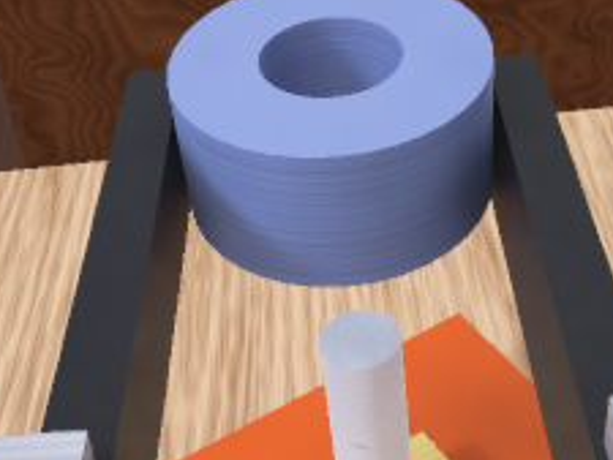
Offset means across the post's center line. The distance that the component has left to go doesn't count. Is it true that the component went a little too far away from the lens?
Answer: No
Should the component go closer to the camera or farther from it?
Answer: Farther
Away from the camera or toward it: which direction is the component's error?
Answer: Toward the camera.
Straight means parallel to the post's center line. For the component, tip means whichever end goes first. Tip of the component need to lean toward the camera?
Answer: Yes
